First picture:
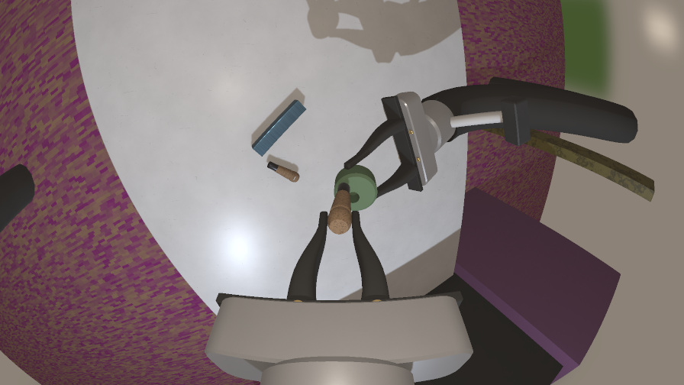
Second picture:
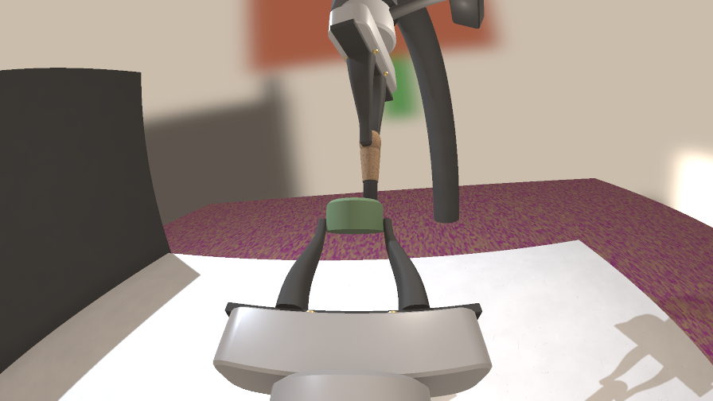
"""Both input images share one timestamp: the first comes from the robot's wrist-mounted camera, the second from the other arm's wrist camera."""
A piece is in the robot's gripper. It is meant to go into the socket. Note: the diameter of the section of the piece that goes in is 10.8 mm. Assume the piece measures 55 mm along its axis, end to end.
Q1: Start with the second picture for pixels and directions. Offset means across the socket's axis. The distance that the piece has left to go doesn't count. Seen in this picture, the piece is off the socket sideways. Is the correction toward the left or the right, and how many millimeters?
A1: Toward the left, 14.0 mm
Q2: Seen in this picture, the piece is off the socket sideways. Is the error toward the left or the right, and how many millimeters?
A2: Toward the right, 14.0 mm
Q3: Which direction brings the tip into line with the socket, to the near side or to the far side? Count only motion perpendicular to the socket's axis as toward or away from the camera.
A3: near side
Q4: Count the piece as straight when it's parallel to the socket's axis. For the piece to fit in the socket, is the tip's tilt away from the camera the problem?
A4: No
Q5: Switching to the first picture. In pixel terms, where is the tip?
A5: [343, 187]
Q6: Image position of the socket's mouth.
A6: [352, 197]
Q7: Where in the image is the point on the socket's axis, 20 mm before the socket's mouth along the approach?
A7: [353, 210]
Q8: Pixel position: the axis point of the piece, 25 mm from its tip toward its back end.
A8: [341, 203]
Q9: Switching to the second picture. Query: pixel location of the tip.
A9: [370, 200]
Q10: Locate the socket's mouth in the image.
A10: [351, 203]
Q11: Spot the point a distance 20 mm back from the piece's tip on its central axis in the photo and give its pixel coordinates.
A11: [370, 174]
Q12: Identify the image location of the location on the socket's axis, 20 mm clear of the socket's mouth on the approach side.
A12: [351, 177]
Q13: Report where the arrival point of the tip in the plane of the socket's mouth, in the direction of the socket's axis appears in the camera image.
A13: [370, 204]
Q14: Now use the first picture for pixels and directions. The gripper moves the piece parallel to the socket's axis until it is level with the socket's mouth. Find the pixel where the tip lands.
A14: [344, 186]
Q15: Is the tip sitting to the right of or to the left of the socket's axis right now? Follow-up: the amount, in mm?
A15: 8.1 mm left
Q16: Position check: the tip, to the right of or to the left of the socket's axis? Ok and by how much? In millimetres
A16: 8.1 mm left
